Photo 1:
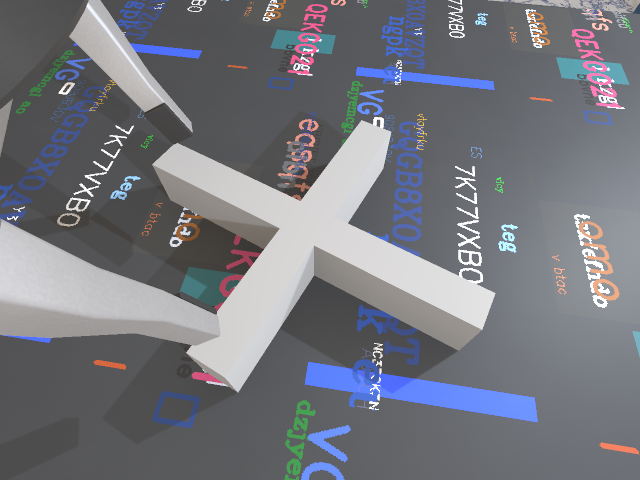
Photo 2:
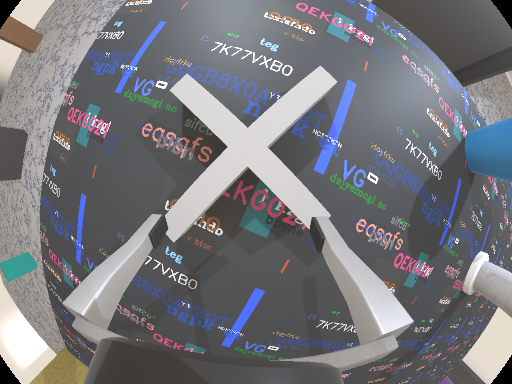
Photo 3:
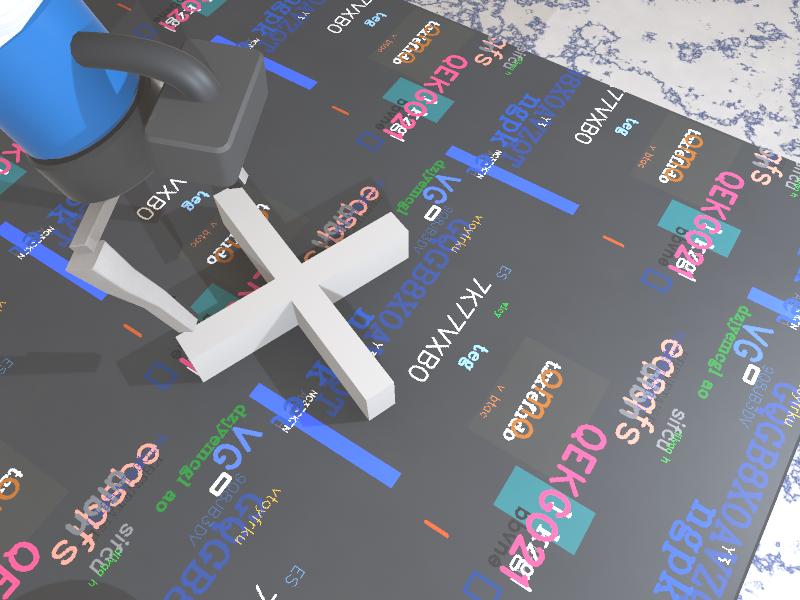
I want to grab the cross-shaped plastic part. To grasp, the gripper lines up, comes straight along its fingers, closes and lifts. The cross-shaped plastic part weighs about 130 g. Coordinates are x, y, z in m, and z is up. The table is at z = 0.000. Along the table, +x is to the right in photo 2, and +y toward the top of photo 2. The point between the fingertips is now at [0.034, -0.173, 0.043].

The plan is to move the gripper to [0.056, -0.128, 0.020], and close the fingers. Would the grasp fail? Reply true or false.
false

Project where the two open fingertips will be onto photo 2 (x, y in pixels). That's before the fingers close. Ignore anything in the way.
[208, 150] and [330, 152]

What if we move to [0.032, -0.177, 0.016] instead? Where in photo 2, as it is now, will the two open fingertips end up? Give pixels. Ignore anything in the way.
[180, 218] and [297, 220]
